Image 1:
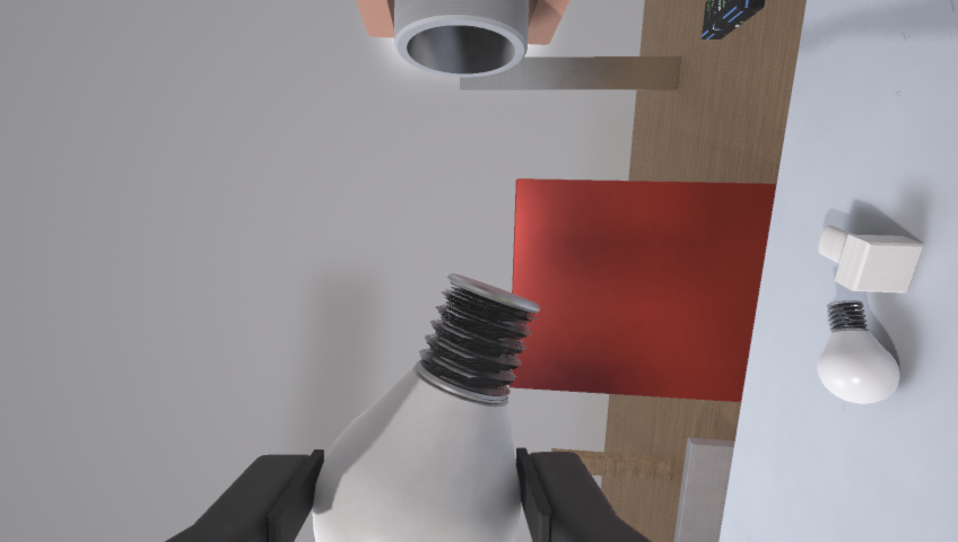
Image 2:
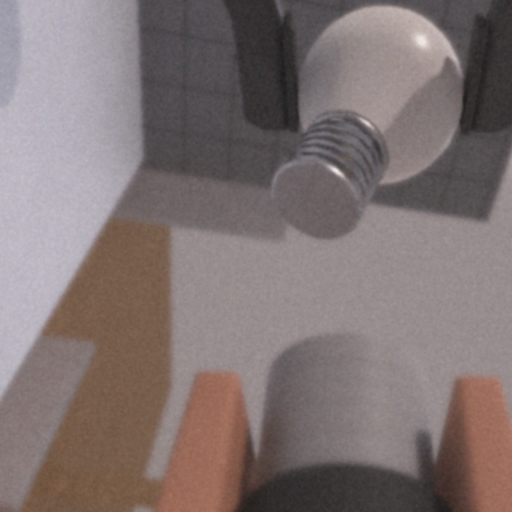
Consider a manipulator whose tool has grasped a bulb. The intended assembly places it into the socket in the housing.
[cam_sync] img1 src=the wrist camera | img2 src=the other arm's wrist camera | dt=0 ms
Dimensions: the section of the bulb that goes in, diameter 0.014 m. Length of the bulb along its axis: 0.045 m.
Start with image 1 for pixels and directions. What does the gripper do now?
Tilt the bulb's rear end 18.9° to the right, pivoting on its leading end. Move the bulb 5.2 mm to the left and 0.6 mm nearer to the camera. Then slide it straight in.
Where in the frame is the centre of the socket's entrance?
(461, 52)
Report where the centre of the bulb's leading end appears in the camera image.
(495, 288)
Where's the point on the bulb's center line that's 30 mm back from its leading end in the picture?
(422, 490)
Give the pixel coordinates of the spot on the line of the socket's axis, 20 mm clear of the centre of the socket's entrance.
(458, 202)
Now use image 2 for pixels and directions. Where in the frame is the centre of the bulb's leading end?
(313, 203)
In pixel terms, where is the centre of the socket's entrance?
(346, 381)
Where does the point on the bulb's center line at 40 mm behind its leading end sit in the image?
(395, 74)
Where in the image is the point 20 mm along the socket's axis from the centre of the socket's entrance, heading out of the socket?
(349, 258)
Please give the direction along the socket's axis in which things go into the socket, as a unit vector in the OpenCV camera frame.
[-0.03, 0.78, -0.63]
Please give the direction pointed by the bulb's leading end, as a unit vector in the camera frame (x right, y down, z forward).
[-0.35, 0.72, -0.60]
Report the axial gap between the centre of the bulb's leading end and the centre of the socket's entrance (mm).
31.7 mm
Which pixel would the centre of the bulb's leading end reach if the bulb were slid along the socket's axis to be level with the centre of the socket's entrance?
(300, 382)
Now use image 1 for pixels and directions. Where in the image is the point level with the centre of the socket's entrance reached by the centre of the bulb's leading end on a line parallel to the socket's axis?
(499, 55)
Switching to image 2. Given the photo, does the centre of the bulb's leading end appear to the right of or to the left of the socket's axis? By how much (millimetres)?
Left, 5.2 mm
